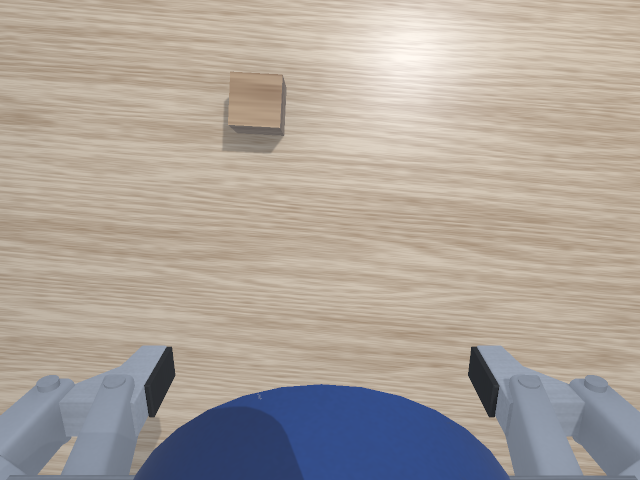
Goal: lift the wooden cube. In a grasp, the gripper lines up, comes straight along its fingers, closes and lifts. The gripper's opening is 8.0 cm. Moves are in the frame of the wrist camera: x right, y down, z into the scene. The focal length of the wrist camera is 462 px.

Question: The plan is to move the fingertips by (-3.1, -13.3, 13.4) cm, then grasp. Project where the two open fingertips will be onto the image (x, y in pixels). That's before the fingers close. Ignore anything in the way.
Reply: (193, 62) and (336, 61)

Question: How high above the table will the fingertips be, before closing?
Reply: 0.8 cm

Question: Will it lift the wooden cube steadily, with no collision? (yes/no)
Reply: no
